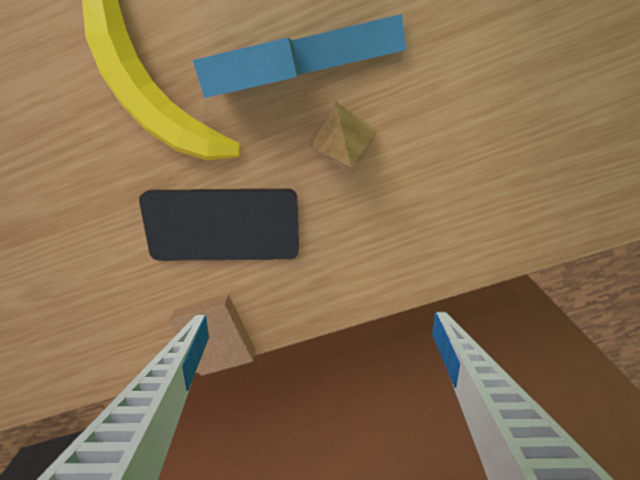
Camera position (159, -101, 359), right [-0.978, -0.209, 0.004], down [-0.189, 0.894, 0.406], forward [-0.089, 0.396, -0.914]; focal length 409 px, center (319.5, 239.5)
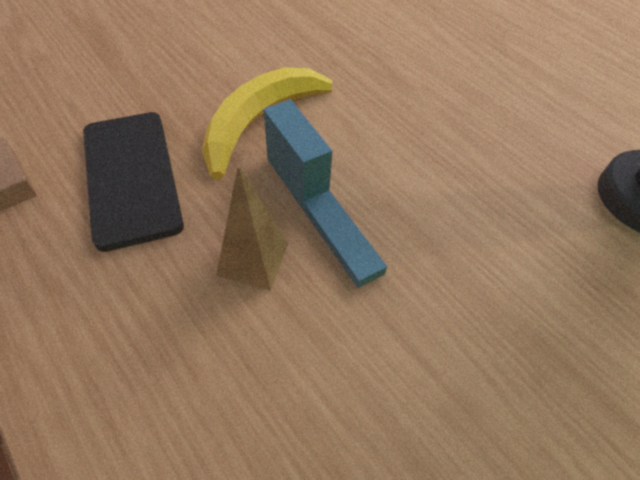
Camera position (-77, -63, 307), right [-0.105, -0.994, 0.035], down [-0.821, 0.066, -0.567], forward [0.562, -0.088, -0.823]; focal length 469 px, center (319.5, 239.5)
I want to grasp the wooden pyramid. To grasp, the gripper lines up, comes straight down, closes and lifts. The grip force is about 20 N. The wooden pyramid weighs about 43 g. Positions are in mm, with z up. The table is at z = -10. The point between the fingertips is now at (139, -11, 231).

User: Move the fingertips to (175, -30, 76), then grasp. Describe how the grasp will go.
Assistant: A finger hits the wooden pyramid on the way in.

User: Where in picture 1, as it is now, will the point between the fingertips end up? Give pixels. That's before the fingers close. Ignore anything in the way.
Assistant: (274, 161)

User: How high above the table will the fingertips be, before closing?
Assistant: 86 mm

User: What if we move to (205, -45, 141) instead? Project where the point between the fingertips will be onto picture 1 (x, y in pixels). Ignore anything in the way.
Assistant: (211, 150)

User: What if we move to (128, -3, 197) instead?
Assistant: (339, 300)

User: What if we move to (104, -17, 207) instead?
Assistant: (401, 295)

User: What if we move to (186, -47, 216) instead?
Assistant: (215, 198)

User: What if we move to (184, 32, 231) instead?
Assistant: (190, 392)

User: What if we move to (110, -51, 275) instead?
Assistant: (467, 318)

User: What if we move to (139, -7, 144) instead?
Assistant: (318, 240)

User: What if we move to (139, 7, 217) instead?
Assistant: (311, 338)
